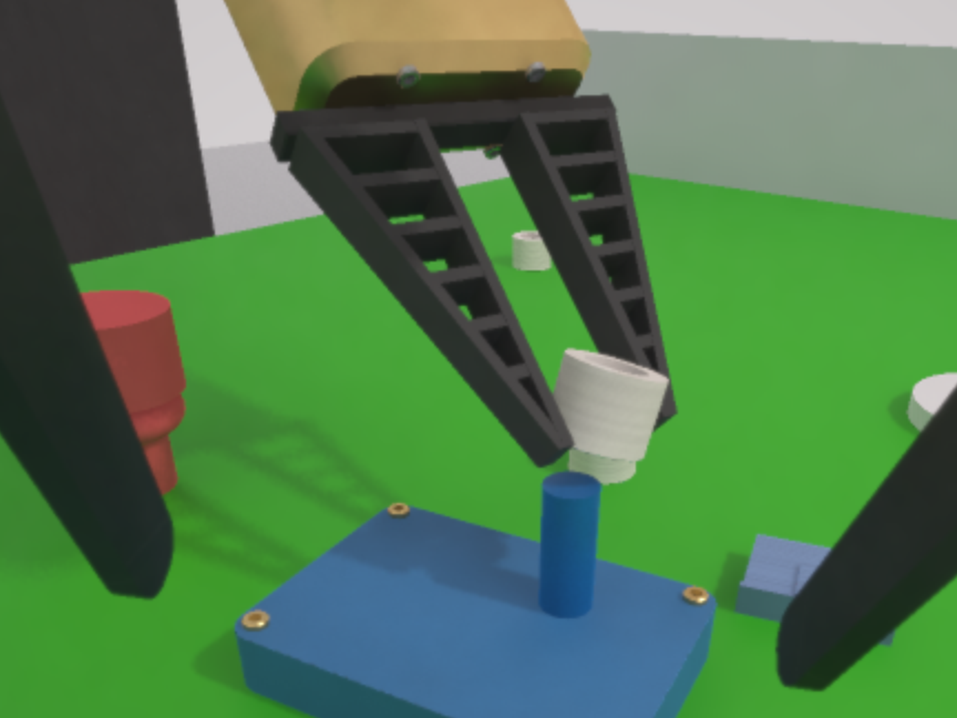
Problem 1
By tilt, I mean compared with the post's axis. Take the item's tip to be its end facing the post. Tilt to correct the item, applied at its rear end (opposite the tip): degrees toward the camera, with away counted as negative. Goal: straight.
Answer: 12°
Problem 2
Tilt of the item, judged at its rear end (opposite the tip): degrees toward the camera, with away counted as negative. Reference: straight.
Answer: -12°
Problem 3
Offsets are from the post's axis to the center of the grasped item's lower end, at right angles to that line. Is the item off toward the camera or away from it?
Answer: away
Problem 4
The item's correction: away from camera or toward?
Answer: Toward the camera.
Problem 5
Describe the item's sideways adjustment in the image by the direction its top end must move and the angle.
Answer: Left, 13°
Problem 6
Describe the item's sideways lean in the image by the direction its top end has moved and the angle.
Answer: Right, 13°
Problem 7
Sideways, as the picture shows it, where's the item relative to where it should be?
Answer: Too far right
